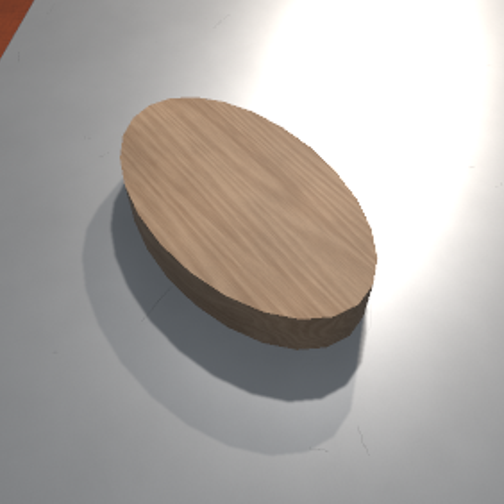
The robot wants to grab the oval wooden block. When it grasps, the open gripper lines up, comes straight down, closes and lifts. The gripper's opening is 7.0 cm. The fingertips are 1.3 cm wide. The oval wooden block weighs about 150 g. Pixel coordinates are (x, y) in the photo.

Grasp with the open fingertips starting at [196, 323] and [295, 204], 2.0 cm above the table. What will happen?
A finger hits the oval wooden block on the way in.
